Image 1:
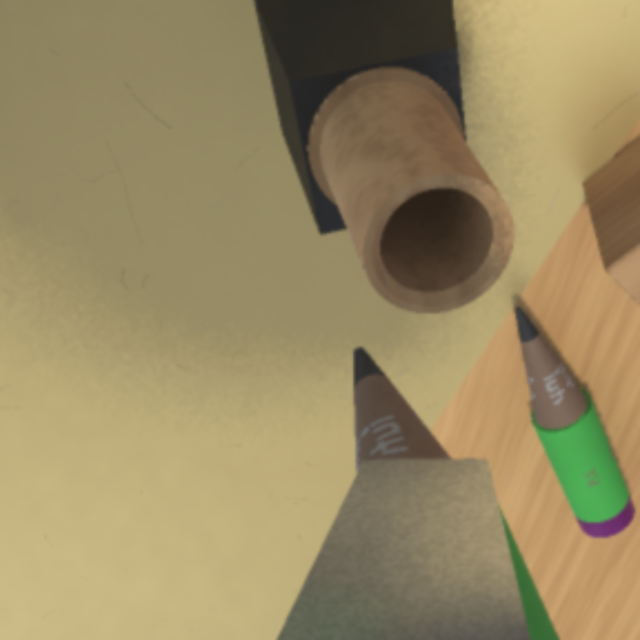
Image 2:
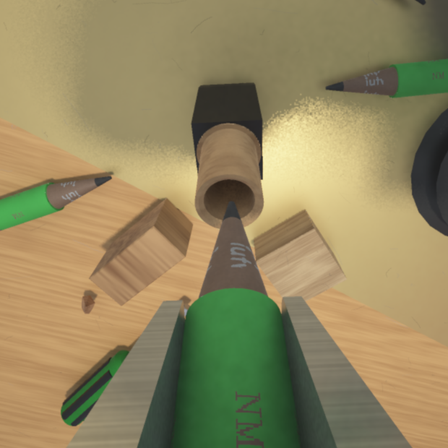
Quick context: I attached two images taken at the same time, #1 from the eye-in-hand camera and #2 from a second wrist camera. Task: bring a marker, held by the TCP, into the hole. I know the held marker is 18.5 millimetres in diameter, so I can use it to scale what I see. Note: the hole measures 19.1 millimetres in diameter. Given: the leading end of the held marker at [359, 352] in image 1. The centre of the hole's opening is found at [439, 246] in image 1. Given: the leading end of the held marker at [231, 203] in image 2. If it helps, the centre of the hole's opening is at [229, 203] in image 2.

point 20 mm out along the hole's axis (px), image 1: [474, 312]
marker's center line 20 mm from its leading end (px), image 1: [391, 439]
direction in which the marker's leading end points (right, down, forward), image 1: [-0.28, -0.63, 0.73]
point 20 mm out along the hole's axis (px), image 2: [229, 240]
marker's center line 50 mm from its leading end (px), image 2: [234, 386]
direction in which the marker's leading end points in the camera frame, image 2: [-0.04, -0.55, 0.83]
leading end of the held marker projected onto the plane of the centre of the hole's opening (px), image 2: [230, 159]
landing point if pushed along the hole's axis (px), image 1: [326, 263]
